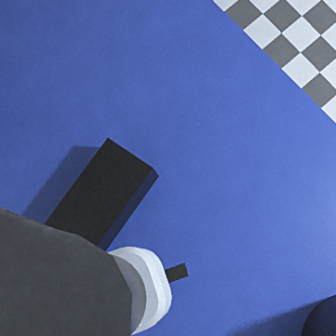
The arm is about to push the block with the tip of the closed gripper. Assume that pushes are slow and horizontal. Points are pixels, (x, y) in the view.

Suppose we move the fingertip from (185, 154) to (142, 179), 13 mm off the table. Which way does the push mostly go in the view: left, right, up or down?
left

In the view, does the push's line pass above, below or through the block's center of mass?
Through it

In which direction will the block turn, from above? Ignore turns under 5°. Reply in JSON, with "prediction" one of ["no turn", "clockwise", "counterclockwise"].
{"prediction": "no turn"}
